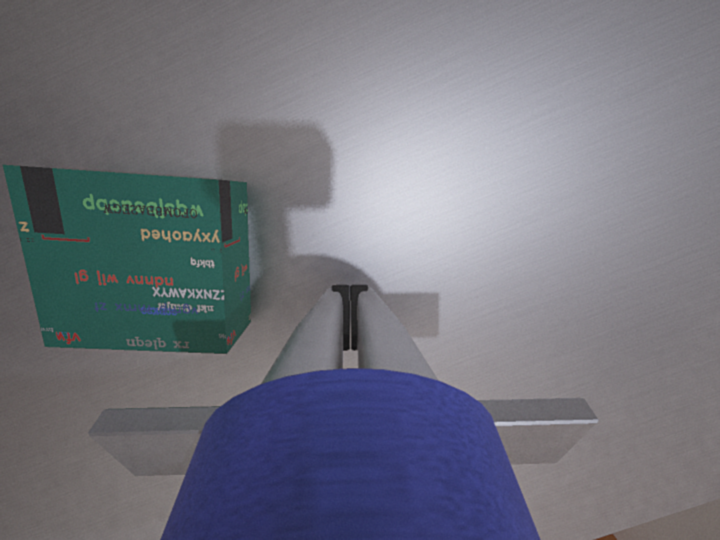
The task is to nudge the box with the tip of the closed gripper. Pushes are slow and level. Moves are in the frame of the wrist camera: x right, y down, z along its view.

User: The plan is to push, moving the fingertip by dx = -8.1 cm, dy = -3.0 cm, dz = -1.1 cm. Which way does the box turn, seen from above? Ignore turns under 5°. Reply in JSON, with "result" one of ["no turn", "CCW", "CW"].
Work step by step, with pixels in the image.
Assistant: The push goes from (349, 292) to (123, 211).
In the image, it goes mostly left.
The center of mass is at (152, 259). Projected to the push's height, it's at (134, 265).
The push's line passes above the center of mass.
Pushing left, above the center of mass, turns it counterclockwise.
Answer: {"result": "CCW"}

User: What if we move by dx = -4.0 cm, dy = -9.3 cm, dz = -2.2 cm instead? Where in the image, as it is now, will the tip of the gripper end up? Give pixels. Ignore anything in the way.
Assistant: (223, 8)

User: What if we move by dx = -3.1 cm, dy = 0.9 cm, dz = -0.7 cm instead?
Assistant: (267, 317)

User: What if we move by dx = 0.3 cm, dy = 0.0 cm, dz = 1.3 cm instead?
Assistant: (356, 289)

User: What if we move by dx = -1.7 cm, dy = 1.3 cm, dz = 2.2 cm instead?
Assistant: (314, 315)
